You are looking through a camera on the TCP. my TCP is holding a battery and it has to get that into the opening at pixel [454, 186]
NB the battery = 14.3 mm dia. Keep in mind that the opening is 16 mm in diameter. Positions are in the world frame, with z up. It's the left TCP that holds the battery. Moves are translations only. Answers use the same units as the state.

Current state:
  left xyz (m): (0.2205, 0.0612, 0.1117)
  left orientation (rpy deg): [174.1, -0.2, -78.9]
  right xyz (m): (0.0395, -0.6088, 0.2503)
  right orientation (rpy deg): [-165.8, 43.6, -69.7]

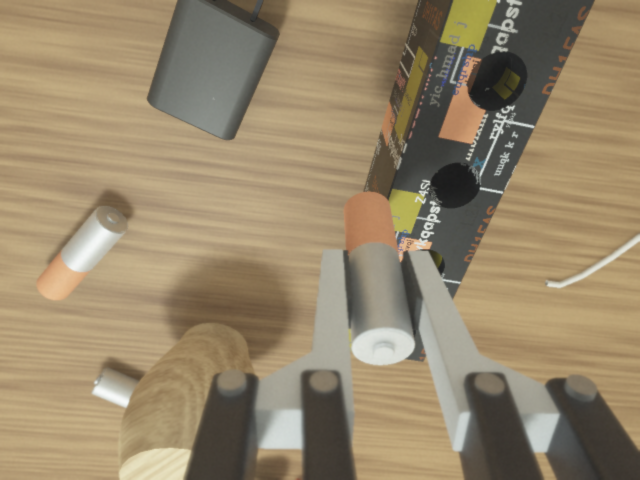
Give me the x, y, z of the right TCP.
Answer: (0.0395, -0.6088, 0.2503)
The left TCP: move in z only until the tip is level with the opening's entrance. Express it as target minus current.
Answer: (0.0000, 0.0000, -0.0055)
